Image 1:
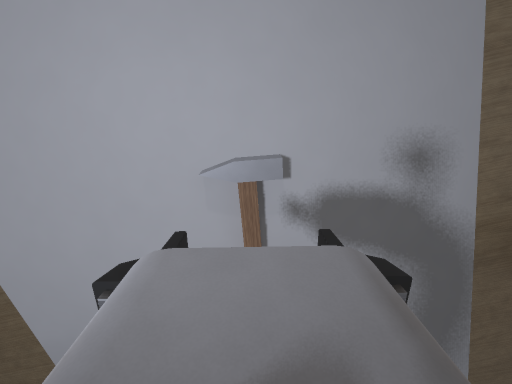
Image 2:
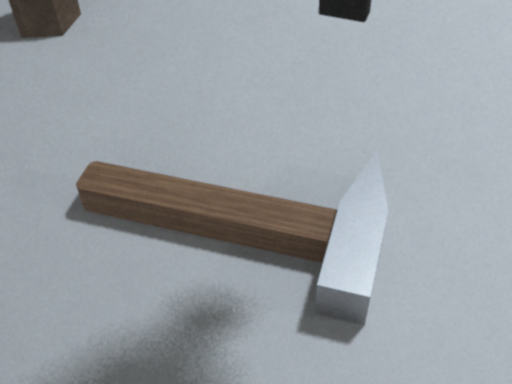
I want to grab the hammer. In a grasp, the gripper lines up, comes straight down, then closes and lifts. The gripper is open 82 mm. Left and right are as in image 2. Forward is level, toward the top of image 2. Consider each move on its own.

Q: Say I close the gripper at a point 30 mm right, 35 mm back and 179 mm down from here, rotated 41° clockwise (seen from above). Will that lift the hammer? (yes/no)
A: no

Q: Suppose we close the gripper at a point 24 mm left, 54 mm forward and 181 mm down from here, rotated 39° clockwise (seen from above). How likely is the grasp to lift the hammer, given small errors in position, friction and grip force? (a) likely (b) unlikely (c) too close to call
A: b

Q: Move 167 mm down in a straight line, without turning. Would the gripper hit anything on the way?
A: Yes.
